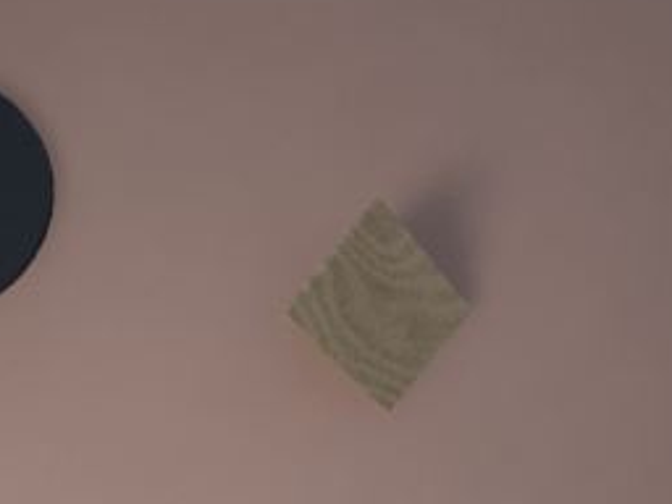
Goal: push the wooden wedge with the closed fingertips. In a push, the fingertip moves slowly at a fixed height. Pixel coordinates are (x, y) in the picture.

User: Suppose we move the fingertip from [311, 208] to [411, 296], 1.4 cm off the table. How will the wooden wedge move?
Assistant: It slides, and turns clockwise by about 50° (seen from above).
